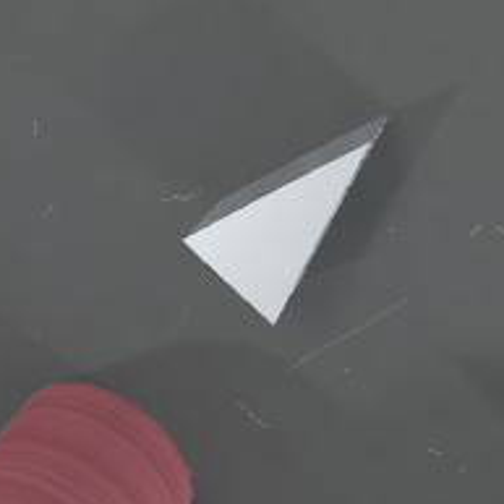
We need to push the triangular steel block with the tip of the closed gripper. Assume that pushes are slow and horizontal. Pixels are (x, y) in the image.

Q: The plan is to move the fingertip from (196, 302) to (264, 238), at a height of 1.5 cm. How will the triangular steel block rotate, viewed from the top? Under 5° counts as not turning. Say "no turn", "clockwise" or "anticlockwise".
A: no turn
